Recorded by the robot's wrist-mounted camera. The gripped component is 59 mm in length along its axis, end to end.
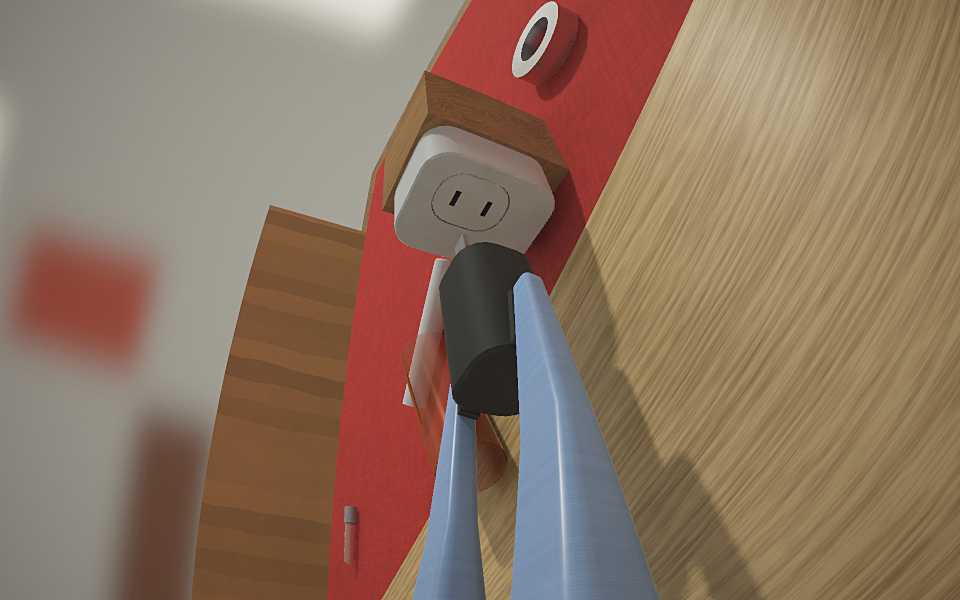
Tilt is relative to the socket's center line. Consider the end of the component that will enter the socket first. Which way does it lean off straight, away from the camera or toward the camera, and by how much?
Away from the camera, 2°
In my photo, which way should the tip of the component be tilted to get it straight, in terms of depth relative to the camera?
Toward the camera
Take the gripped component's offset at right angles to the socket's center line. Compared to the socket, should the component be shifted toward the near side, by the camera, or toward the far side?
Toward the near side, 2.2 mm.
